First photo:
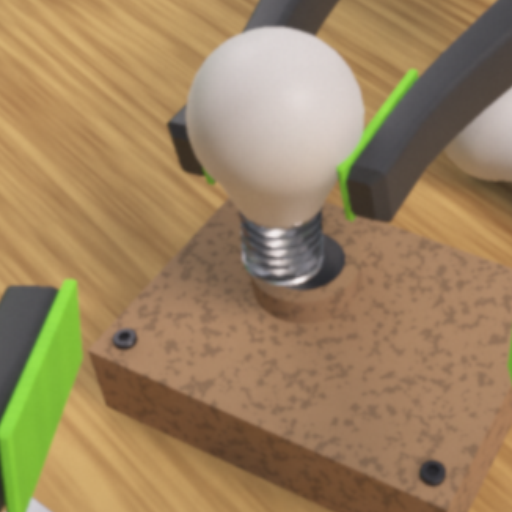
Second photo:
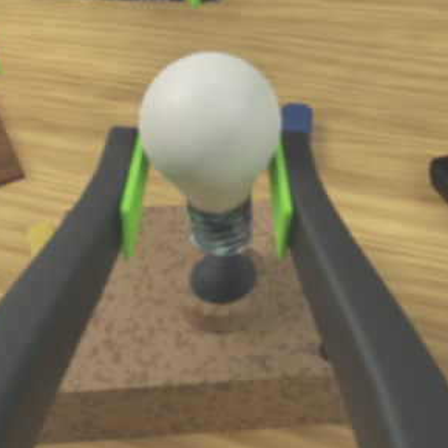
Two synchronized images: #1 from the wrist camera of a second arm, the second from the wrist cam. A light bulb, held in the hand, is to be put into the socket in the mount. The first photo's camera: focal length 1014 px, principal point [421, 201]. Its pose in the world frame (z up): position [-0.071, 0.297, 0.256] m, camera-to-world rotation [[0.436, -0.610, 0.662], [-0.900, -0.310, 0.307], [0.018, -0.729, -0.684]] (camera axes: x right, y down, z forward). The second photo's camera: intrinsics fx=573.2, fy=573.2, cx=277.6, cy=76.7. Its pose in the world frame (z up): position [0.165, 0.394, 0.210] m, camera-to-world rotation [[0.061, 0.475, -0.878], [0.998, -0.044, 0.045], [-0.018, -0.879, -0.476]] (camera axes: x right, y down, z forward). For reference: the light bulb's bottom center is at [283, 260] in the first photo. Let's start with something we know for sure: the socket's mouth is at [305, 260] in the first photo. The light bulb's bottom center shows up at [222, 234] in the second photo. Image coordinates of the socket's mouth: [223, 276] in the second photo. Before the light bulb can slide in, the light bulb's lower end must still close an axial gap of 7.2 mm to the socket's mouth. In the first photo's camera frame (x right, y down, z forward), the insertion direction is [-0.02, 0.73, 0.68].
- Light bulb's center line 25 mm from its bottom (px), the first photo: [278, 166]
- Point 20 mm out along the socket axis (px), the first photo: [299, 193]
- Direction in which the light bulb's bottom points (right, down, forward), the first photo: [-0.05, 0.76, 0.65]
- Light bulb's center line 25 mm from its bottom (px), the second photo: [215, 161]
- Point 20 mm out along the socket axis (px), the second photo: [218, 218]
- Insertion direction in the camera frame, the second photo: [0.02, 0.88, 0.48]
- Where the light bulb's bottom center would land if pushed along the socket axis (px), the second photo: [224, 254]
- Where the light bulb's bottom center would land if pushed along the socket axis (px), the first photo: [286, 283]
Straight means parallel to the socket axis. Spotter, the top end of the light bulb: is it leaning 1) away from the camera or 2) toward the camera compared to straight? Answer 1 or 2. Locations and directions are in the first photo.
1
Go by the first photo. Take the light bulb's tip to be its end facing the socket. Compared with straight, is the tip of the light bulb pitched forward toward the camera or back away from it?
The tip is pitched forward toward the camera.
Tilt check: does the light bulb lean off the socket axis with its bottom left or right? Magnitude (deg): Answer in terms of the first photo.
2 degrees left
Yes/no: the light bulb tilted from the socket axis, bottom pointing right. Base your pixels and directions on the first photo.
No
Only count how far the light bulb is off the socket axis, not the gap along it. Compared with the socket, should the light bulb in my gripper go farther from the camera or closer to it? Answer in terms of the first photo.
It should go farther from the camera.
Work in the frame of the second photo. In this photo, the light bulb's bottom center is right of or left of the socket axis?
Right
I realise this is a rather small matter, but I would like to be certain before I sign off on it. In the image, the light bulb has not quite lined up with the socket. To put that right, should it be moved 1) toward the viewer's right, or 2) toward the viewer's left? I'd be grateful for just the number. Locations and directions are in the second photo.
2
